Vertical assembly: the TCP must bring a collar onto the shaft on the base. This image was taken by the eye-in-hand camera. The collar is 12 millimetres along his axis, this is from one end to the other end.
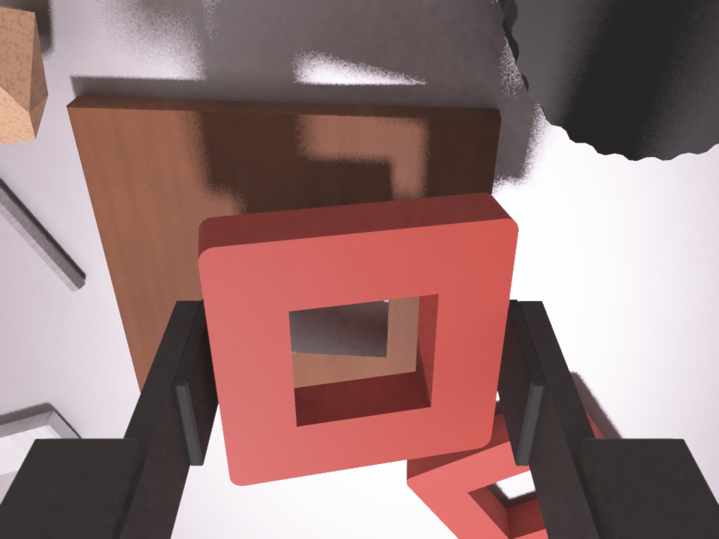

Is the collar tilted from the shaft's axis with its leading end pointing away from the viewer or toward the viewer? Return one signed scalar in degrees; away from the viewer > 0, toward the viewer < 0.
6.2

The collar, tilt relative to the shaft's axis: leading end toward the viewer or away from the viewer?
away

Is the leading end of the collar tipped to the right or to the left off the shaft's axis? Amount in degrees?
left, 15.2°

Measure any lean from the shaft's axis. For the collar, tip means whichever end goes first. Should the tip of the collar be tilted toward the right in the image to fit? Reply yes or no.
yes

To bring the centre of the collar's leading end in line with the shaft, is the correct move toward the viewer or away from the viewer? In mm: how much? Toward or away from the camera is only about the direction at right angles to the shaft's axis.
away, 4.4 mm

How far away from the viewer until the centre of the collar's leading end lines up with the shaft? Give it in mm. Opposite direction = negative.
4.4
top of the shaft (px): (330, 311)
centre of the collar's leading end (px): (353, 327)
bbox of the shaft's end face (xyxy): [269, 261, 389, 357]
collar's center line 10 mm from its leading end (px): (363, 357)
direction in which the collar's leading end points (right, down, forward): [-0.20, -0.50, 0.84]
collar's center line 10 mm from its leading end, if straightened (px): (349, 360)
